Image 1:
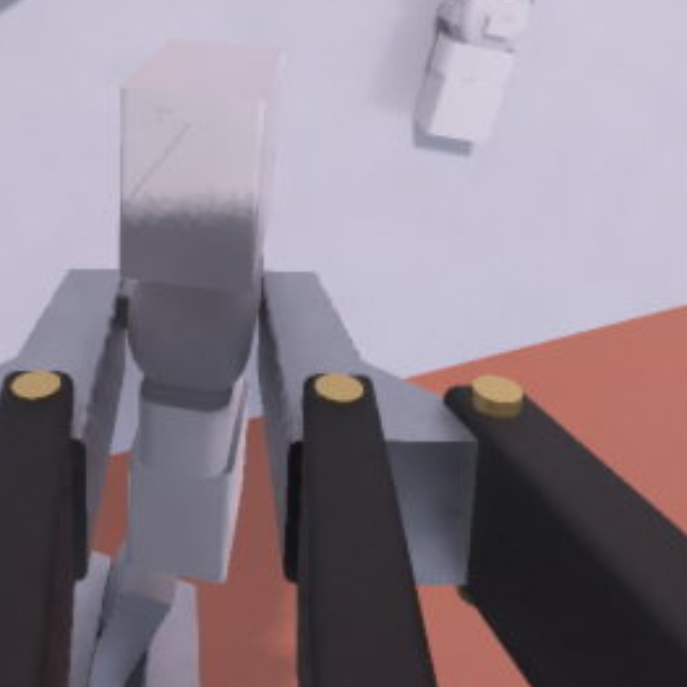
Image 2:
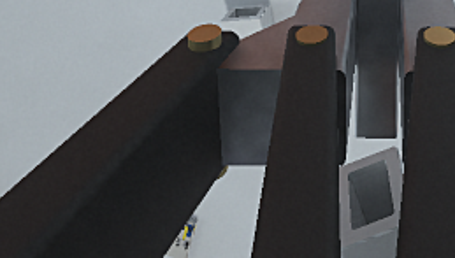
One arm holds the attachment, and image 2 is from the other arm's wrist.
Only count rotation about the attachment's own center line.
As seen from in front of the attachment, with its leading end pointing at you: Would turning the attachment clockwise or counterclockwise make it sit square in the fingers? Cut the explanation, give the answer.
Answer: clockwise
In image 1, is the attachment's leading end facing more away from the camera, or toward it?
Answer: away
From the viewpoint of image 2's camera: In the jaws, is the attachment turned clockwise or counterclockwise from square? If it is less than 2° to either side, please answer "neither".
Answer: counterclockwise
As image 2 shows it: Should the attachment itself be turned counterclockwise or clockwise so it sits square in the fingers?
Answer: clockwise
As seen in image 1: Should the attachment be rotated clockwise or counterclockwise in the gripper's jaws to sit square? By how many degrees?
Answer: counterclockwise, 10°
